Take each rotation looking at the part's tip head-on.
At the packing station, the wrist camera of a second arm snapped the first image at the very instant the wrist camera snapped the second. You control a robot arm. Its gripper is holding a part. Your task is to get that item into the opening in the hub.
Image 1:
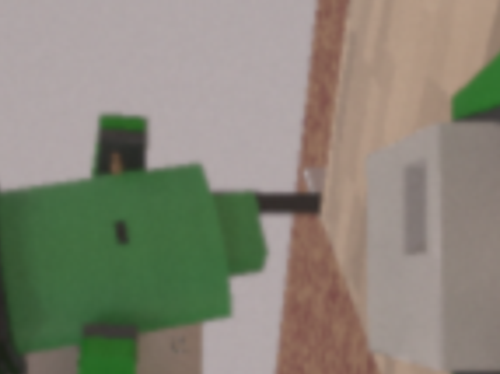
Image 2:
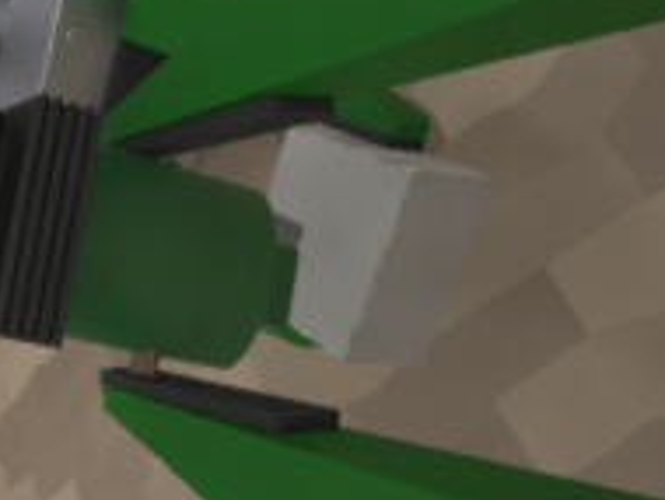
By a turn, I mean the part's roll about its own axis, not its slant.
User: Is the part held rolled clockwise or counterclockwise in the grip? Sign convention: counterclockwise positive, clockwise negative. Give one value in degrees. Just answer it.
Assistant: 0
